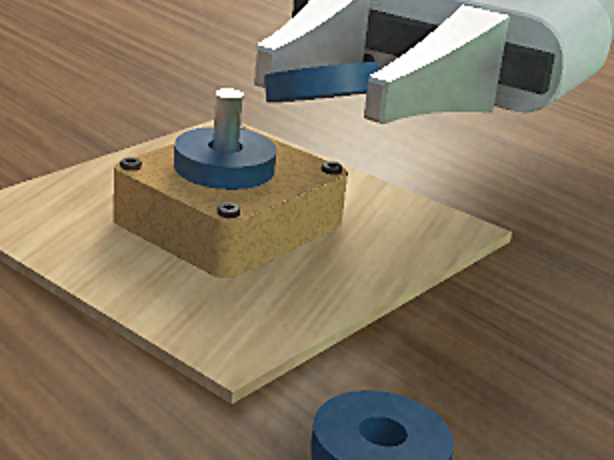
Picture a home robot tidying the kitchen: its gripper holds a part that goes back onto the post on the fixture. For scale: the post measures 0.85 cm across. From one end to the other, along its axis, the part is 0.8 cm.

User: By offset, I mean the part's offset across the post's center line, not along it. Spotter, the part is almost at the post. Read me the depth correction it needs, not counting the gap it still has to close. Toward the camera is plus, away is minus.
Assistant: -30 mm
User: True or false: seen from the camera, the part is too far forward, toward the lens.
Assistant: True
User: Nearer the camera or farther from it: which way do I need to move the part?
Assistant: Farther from it.
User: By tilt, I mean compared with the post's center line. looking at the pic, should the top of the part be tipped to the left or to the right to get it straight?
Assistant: right
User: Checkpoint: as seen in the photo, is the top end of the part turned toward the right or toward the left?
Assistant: left
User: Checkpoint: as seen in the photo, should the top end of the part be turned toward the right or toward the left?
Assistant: right
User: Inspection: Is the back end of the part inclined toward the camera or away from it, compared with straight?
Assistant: The back end is inclined 22° away from the camera.
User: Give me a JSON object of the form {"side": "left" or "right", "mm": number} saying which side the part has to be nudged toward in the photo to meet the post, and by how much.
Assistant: {"side": "left", "mm": 28}
